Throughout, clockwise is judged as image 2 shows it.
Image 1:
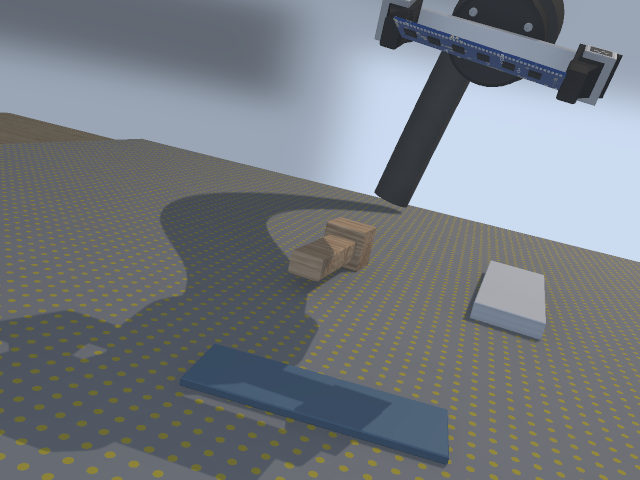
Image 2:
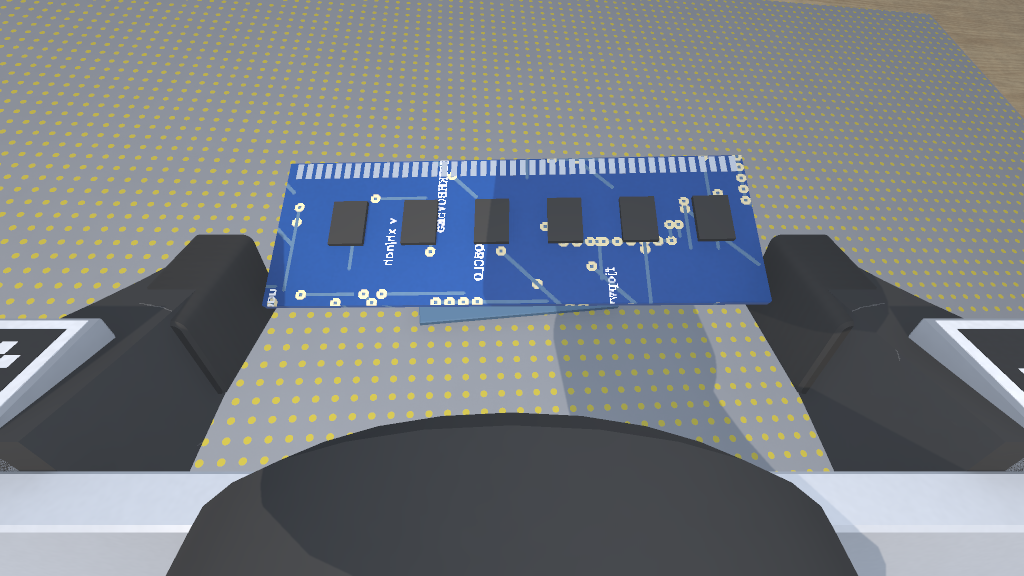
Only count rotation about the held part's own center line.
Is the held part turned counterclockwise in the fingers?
yes
